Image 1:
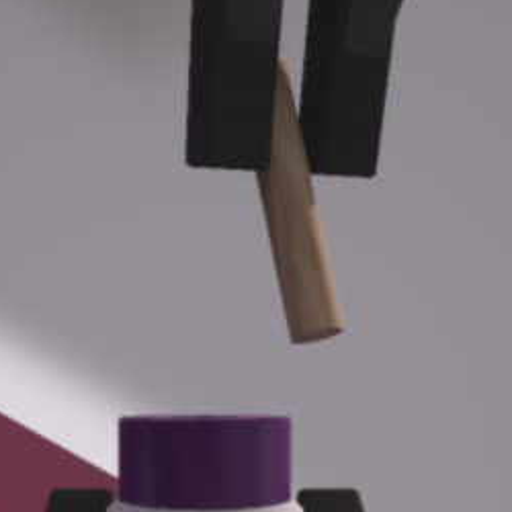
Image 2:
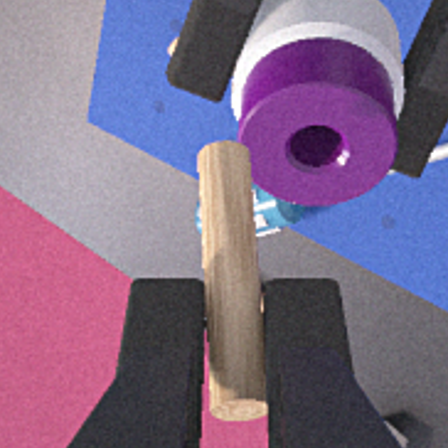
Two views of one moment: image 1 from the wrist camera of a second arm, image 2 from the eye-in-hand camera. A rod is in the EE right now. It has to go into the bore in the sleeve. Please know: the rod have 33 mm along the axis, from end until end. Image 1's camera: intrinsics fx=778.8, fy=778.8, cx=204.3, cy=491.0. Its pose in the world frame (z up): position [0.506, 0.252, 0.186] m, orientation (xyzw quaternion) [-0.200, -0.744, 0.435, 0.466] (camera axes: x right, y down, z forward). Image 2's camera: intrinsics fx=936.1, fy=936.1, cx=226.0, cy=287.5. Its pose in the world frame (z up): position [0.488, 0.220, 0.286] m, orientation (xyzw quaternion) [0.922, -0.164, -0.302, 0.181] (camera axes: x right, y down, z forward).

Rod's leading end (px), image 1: [316, 335]
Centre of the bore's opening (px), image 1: [204, 416]
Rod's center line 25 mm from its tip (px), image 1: [275, 139]
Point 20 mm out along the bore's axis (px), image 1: [204, 251]
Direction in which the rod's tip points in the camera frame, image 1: [0.20, 0.98, -0.05]
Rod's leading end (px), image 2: [223, 156]
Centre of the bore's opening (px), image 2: [317, 149]
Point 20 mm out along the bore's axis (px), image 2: [317, 257]
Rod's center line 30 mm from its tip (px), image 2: [238, 381]
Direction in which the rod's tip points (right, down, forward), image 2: [-0.06, -0.88, 0.46]
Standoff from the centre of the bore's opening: 10 mm
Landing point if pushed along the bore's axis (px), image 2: [228, 107]
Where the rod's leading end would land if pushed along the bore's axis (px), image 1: [315, 416]

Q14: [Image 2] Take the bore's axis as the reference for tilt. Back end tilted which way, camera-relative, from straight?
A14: Away from the camera.

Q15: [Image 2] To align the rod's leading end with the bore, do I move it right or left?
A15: Right

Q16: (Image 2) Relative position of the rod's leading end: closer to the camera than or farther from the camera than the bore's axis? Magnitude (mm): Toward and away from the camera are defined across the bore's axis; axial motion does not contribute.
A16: Closer, 7 mm

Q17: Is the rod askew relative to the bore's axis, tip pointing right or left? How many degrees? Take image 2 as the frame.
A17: Left, 7°

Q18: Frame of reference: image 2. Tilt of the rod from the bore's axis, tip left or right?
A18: Left
